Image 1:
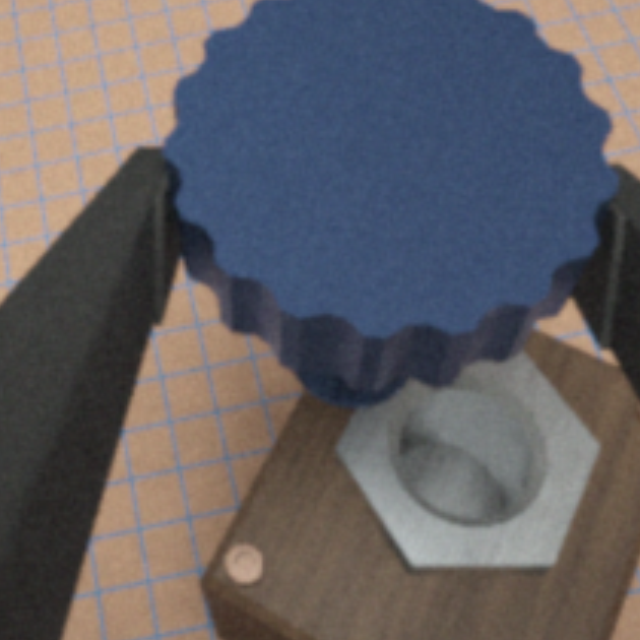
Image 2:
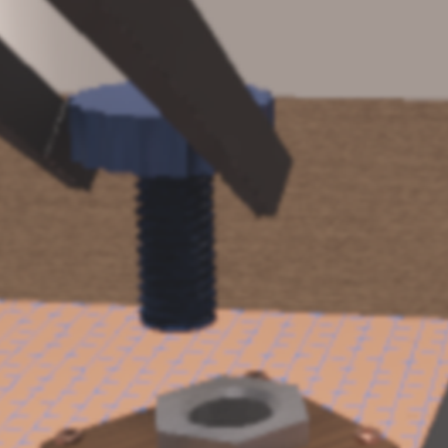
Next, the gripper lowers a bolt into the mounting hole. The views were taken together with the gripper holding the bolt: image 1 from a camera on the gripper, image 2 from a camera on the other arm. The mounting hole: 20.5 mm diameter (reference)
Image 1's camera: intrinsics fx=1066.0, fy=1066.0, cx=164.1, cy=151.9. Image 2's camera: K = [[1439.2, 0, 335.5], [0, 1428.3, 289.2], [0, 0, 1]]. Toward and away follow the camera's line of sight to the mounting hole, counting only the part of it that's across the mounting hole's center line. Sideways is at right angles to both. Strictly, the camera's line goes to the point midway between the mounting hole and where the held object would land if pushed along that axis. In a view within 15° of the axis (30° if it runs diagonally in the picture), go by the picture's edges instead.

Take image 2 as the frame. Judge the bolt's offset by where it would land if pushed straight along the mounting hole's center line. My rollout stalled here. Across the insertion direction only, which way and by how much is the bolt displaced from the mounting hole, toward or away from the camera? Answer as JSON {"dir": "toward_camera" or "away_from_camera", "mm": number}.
{"dir": "away_from_camera", "mm": 17.5}
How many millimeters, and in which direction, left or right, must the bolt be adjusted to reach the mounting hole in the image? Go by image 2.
11.3 mm, right
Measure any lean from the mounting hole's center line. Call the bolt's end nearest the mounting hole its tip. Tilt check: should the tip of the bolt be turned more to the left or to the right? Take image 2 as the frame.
right
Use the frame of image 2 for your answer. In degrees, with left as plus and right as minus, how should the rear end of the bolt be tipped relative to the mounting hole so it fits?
+2°
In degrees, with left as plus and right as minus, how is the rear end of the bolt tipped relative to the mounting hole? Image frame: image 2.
-2°
